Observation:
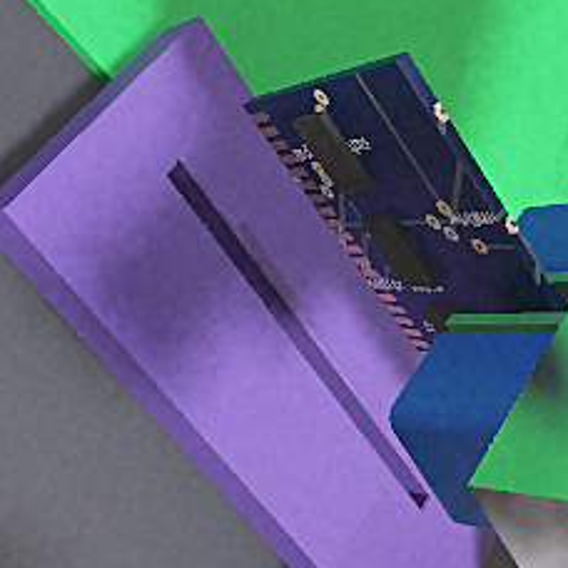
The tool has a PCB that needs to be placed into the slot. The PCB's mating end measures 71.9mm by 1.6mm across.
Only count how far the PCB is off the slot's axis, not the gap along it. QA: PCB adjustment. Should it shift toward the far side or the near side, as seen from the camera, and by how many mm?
Far side, 5.9 mm
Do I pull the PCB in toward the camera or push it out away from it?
Push it out away from the camera, 5.9 mm.
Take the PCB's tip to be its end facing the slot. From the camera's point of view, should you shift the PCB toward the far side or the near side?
The far side
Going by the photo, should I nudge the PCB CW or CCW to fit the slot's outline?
Nudge it 3° CCW.
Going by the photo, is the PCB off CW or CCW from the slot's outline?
It's off 3° CW.
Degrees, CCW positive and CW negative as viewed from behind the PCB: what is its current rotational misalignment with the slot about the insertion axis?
-3°
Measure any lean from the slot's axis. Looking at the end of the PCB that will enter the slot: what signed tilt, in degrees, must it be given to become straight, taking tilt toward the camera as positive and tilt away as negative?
14°
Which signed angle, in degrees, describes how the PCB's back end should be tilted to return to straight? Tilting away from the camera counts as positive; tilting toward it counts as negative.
+14°
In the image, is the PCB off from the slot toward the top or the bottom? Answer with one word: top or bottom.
top
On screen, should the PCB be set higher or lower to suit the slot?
lower
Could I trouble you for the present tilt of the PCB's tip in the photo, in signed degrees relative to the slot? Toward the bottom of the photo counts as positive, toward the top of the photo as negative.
-4°
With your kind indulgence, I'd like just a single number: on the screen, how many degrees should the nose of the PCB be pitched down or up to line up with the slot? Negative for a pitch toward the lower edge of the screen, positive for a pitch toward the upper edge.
-4°
